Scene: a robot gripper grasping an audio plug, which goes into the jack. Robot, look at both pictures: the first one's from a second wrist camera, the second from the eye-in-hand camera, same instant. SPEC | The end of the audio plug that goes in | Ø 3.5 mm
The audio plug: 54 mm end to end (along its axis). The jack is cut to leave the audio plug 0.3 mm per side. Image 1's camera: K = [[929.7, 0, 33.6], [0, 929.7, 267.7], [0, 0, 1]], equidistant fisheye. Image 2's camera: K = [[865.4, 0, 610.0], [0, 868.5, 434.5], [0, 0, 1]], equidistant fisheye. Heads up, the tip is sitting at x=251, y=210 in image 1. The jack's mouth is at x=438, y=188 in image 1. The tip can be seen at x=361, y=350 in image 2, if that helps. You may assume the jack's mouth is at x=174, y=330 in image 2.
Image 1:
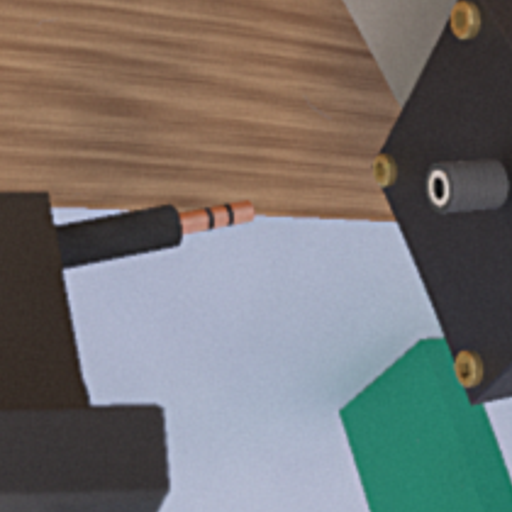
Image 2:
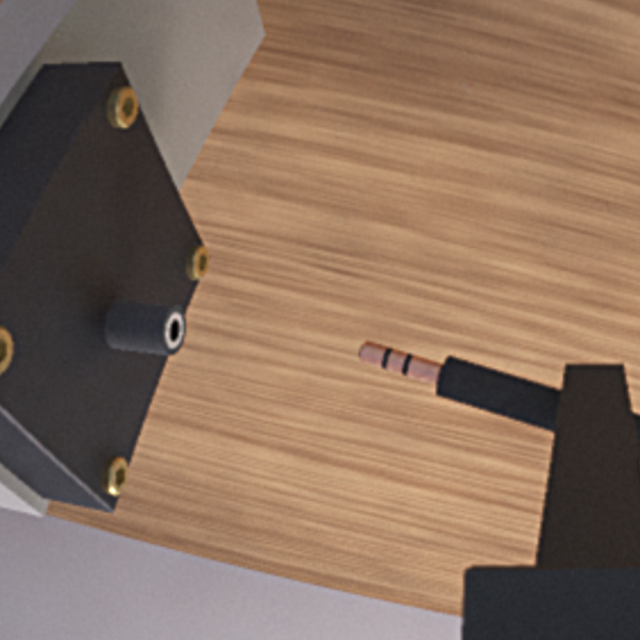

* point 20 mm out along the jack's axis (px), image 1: x=337, y=196
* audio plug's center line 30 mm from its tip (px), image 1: x=75, y=244
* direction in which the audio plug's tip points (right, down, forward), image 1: [0.94, -0.19, 0.28]
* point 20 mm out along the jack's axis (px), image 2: x=278, y=343
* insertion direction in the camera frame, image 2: [-0.99, -0.14, -0.01]
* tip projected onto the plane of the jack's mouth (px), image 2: x=170, y=326
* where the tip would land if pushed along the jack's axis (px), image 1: x=435, y=194

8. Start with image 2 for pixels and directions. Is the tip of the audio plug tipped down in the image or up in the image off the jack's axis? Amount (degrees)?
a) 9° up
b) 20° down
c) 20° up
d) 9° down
a

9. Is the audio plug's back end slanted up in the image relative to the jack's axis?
no

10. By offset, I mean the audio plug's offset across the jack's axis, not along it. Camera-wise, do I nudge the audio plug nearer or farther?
farther

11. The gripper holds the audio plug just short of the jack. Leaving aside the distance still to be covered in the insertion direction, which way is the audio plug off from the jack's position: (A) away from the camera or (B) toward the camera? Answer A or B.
B

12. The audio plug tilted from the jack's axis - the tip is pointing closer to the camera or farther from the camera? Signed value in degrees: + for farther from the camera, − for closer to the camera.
+1

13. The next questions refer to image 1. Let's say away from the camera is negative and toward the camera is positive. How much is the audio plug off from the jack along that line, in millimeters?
-1 mm

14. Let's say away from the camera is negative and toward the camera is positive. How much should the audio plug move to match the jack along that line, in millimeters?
+1 mm
